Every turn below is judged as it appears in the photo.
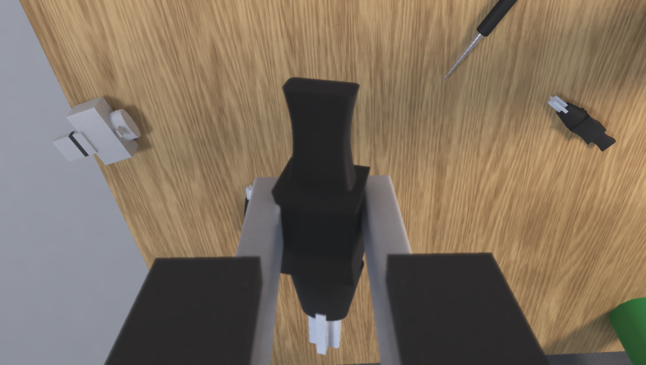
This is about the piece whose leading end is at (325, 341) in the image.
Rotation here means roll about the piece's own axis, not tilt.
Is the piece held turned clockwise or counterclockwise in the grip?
clockwise
